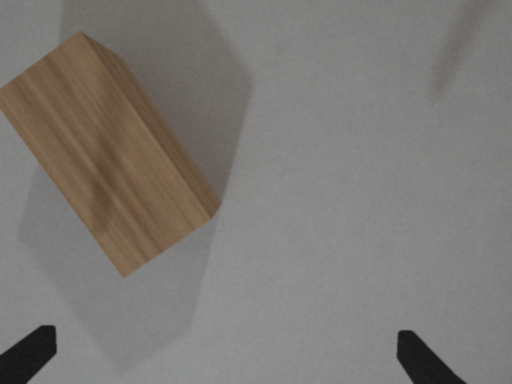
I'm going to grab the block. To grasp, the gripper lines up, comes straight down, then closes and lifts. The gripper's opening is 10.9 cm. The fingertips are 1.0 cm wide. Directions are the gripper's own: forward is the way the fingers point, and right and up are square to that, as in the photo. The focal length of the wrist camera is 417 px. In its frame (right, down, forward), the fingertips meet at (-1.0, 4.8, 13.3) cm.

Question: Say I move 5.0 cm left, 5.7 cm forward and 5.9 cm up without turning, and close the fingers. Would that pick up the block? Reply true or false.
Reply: true

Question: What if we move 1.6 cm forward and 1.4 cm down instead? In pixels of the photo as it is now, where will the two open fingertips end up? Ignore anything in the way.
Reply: (79, 356) and (380, 360)

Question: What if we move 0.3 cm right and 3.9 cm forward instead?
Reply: (110, 296) and (374, 300)

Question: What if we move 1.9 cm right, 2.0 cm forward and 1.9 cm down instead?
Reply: (134, 365) and (427, 369)

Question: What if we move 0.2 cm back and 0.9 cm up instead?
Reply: (52, 315) and (400, 320)
